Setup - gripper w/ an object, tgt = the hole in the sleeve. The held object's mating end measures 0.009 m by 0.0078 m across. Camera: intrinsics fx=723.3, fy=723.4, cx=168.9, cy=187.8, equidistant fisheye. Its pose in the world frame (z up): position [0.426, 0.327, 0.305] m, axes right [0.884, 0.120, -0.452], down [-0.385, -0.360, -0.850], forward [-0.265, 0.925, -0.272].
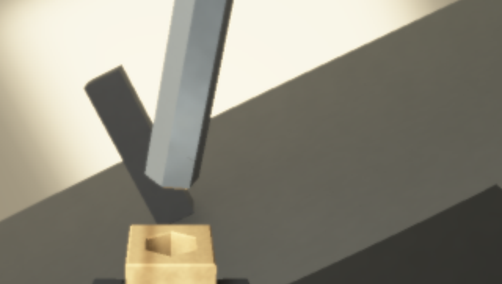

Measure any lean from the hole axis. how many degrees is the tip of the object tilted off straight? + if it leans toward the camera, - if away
-6°

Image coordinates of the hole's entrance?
(170, 243)

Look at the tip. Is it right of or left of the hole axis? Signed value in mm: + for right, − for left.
0.1

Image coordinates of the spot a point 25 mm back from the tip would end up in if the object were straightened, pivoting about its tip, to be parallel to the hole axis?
(171, 27)

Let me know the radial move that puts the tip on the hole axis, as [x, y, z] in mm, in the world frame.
[-0.2, 1.3, 0.1]

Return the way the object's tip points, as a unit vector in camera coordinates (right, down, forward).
[-0.16, 0.87, 0.46]

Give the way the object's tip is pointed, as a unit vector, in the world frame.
[-0.60, 0.09, -0.80]

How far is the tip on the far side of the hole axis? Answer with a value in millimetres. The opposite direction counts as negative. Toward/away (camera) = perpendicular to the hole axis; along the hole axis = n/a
-1.4

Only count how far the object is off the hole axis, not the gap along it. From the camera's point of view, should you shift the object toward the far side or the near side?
The far side

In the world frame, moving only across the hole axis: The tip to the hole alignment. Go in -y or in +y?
+y

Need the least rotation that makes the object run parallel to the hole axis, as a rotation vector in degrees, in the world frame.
[-5, -10, 2]

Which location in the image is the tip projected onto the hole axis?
(170, 176)

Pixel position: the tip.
(171, 178)

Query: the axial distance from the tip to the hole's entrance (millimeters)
12.4 mm

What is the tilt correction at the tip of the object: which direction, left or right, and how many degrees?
Right, 9°

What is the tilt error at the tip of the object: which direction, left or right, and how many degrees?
Left, 9°

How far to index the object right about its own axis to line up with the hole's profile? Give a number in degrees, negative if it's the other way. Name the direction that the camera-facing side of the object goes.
21

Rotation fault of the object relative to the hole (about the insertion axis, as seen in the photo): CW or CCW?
CW

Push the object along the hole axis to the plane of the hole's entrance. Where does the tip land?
(171, 246)
